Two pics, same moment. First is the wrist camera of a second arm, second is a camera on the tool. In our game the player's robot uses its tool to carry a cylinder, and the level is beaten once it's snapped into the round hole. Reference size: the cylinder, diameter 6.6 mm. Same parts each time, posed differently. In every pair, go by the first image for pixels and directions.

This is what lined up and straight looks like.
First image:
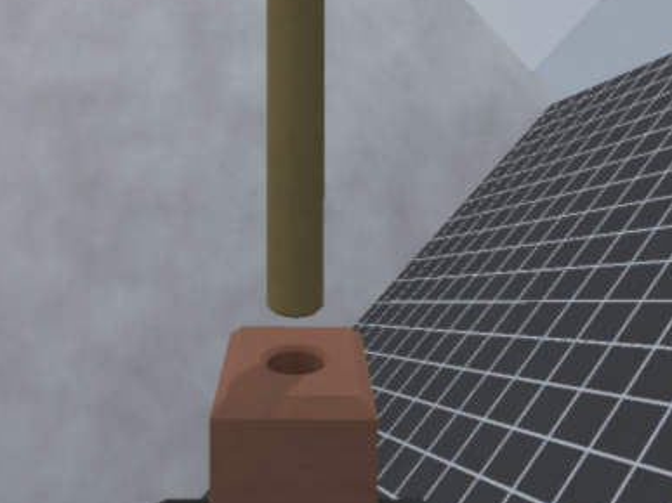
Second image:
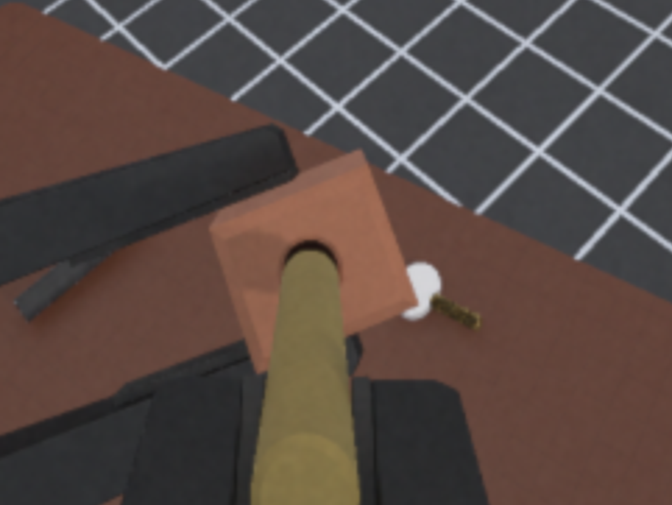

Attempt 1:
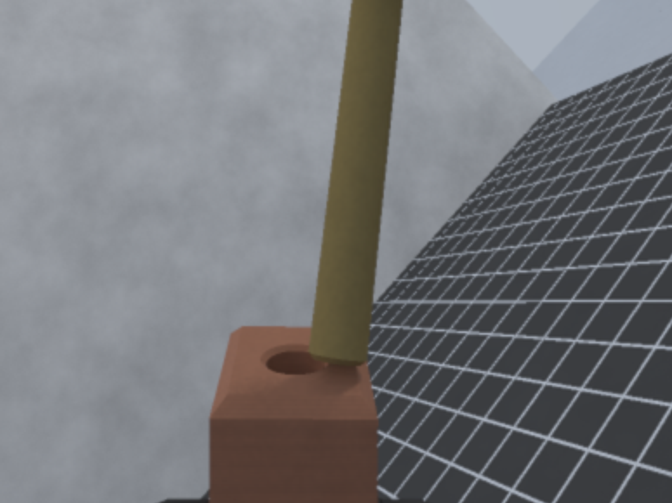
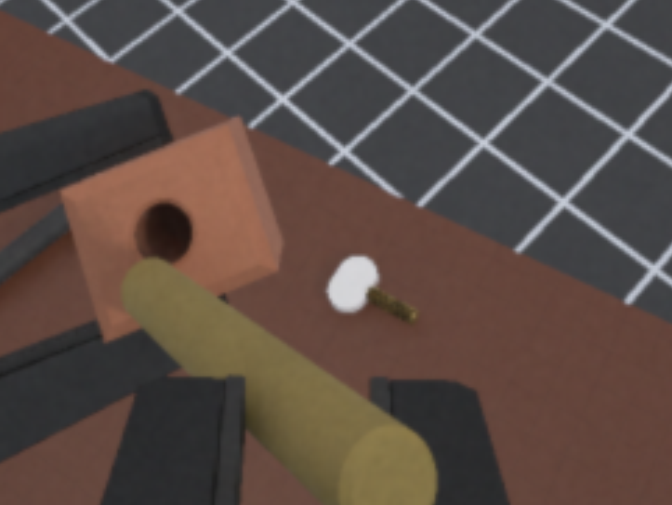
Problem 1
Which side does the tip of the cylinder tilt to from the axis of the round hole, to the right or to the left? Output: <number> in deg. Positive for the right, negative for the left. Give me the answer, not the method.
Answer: -7
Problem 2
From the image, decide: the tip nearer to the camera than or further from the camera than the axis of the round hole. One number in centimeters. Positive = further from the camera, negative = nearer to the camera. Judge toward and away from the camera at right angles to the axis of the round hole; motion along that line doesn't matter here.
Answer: -0.31
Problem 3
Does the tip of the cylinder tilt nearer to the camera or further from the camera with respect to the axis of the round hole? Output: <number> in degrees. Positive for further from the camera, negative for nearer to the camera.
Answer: -19

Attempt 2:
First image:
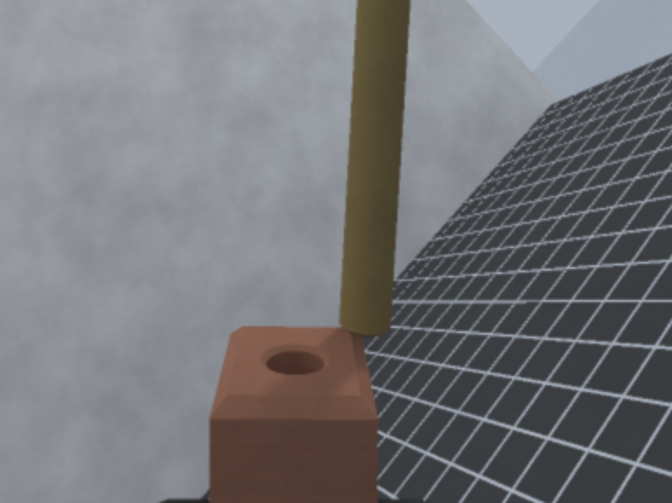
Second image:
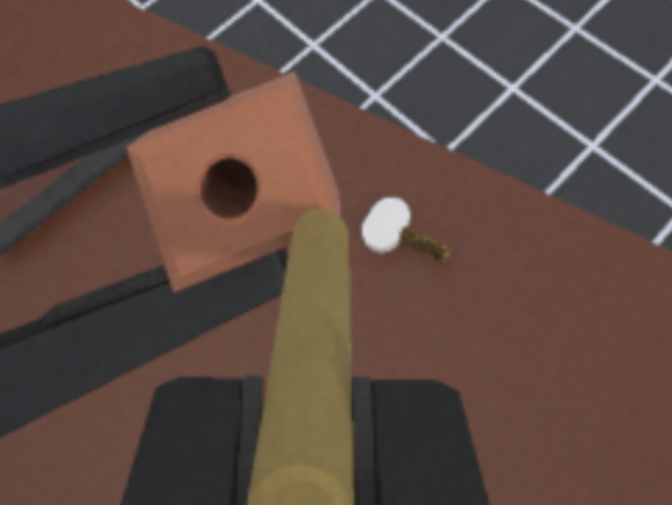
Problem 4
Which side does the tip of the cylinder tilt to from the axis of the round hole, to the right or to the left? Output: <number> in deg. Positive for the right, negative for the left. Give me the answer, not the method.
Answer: -3
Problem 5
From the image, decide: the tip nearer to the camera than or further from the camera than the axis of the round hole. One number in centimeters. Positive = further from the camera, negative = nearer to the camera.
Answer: 0.87
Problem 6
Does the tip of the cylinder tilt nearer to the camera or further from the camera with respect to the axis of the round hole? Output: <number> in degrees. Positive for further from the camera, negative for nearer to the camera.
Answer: 2

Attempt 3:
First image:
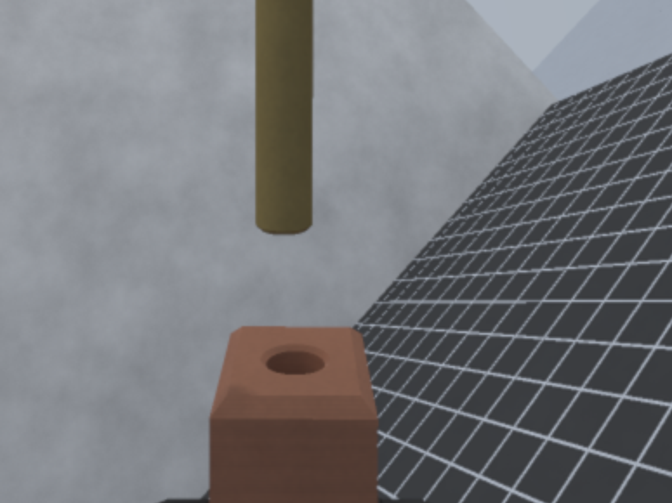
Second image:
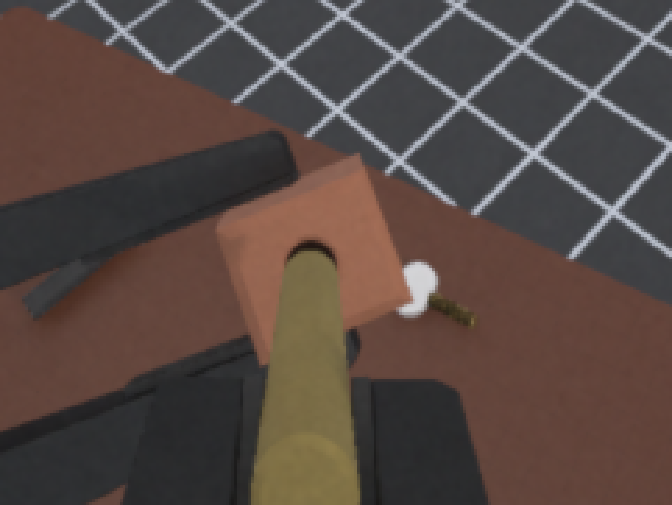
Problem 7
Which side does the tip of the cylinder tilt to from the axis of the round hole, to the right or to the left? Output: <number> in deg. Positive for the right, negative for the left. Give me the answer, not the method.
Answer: 0
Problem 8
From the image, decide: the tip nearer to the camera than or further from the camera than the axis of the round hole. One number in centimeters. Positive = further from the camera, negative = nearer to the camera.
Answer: 0.05
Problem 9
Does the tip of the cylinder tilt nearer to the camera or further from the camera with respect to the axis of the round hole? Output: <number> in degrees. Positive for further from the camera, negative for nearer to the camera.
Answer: 0
